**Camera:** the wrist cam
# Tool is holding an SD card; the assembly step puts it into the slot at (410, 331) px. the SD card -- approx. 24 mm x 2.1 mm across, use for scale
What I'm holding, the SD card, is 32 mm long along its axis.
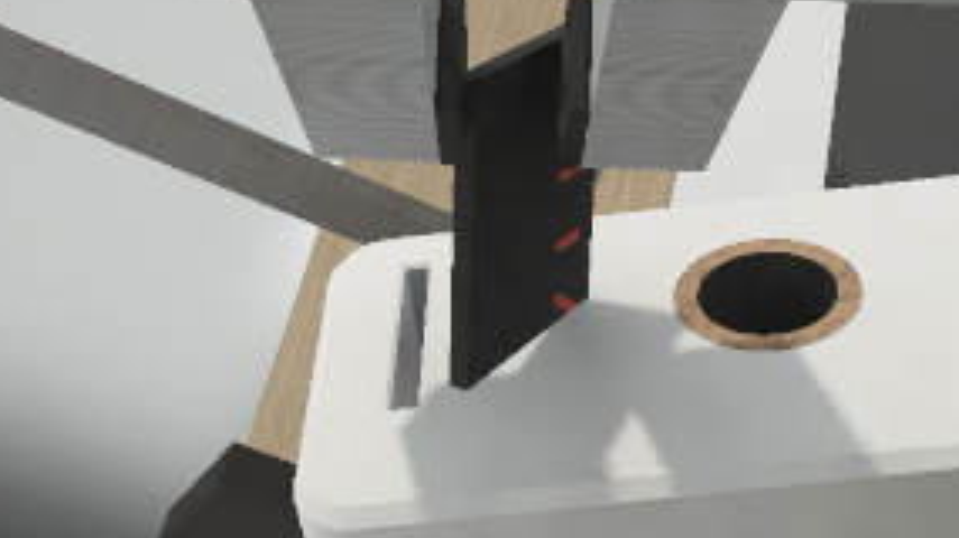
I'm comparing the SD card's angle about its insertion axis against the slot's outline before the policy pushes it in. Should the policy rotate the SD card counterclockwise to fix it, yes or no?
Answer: Yes.
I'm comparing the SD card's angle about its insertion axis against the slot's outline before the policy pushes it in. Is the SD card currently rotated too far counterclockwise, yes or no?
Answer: No.
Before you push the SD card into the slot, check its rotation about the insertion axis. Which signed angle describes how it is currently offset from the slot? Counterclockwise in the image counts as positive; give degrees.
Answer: -31°
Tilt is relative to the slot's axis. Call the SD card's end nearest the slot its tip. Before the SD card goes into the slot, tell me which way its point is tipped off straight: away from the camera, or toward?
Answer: Toward
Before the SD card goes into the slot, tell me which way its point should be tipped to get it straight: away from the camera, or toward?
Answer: Away
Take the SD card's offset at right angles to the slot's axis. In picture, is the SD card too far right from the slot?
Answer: Yes
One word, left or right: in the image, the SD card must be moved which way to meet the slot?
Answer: left
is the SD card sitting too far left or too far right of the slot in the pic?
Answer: too far right
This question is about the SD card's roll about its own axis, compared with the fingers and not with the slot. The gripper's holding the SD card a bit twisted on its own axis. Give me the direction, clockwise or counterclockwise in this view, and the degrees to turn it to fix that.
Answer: Counterclockwise, 31°
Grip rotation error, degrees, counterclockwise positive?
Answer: -31°
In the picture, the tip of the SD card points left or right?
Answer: left
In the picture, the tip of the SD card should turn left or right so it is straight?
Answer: right
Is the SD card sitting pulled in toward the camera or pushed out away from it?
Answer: Pulled in toward the camera, 9.0 mm.
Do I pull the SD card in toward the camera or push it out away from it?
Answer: Push it out away from the camera, 9.0 mm.
